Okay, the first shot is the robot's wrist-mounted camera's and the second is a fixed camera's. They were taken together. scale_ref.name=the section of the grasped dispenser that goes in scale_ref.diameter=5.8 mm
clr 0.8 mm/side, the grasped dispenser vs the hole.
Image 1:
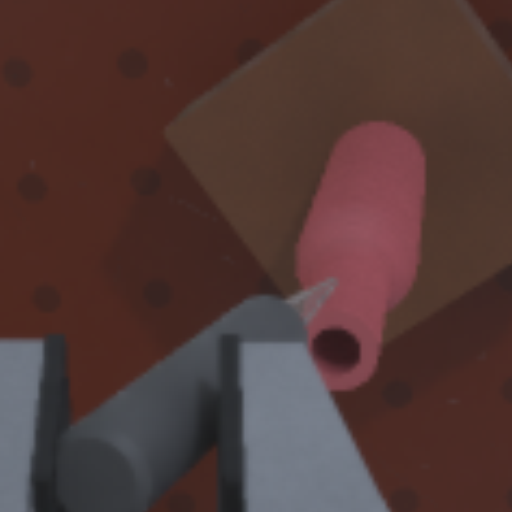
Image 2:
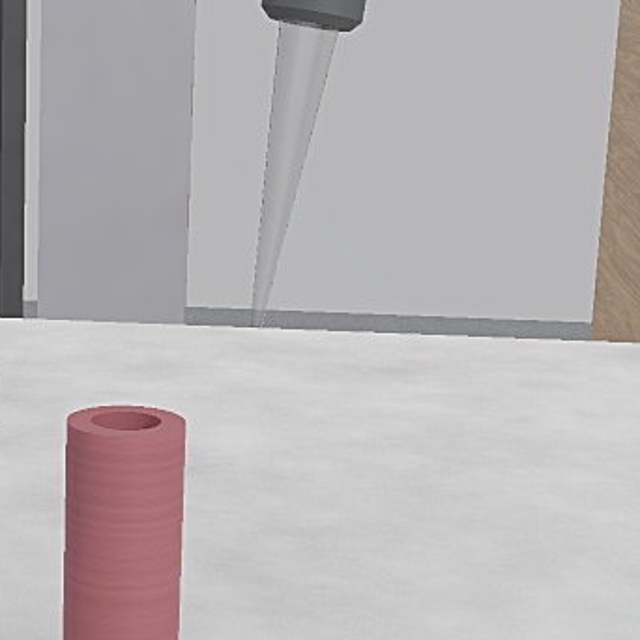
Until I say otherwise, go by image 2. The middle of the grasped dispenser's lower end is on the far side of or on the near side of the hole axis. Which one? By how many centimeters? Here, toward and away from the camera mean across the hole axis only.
near side, 0.65 cm
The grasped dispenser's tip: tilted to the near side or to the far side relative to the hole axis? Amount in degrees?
near side, 8°
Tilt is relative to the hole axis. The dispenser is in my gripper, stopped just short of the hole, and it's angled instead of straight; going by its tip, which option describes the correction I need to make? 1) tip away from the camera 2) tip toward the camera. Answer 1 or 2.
1
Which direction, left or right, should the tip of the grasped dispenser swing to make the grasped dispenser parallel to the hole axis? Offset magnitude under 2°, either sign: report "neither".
right
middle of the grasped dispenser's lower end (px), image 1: (334, 281)
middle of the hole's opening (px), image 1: (335, 351)
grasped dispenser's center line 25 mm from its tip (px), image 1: (281, 325)
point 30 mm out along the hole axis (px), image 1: (317, 430)
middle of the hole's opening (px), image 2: (126, 420)
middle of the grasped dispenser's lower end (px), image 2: (255, 326)
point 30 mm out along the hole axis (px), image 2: (133, 130)
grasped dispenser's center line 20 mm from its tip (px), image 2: (291, 124)
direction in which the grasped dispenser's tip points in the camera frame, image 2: [-0.17, 0.98, 0.14]
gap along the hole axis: 1.19 cm
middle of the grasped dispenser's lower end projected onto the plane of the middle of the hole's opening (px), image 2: (250, 442)
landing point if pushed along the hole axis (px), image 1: (340, 256)
